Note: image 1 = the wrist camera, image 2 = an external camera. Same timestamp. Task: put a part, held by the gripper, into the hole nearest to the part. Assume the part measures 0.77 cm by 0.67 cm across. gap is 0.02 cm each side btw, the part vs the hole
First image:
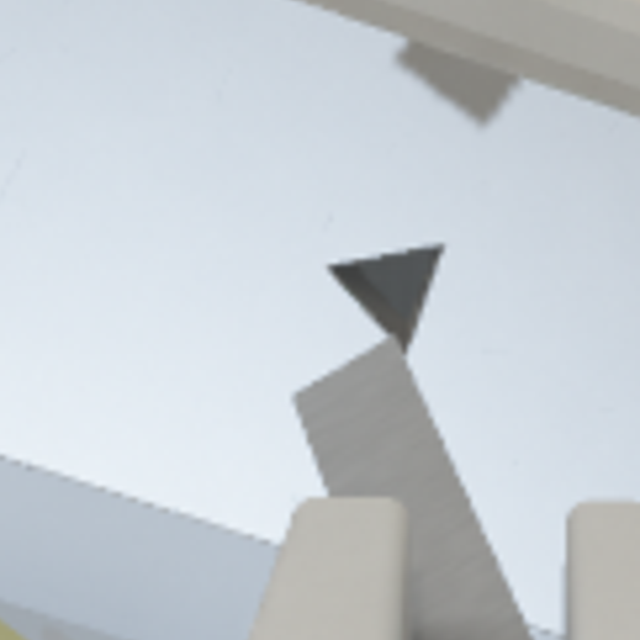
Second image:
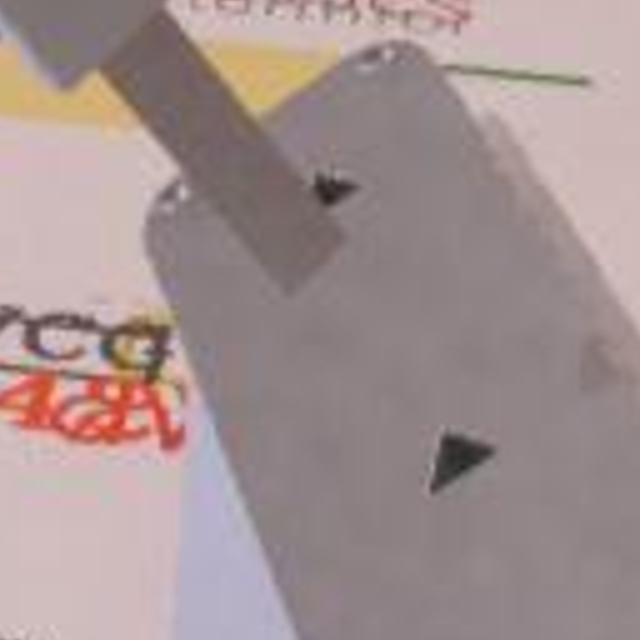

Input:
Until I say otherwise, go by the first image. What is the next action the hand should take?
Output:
Swing the part's rear end 10.3° to the left, pivoting on its leading end. Roll it 18.1° clockwise, as seen from its rear end. Shift the part 1.4 mm to the right and 0.7 mm away from the viewer. Then push it straight in.
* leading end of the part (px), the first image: (359, 392)
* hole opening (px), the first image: (391, 289)
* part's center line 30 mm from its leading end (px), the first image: (433, 570)
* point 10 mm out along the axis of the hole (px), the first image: (387, 329)
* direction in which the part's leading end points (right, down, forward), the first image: [-0.18, -0.44, 0.88]
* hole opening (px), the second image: (456, 458)
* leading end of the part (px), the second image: (305, 257)
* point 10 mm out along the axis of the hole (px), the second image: (403, 391)
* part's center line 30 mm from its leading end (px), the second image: (142, 58)
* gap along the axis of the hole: 27.4 mm
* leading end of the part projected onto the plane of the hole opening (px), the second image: (455, 446)
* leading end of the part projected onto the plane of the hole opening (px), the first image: (373, 277)
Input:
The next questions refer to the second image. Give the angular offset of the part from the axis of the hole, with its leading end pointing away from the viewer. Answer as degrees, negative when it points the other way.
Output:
10.4
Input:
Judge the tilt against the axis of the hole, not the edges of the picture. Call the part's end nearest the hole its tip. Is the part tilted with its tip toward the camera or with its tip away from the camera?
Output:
It's tilted 10.4° with its tip away from the camera.
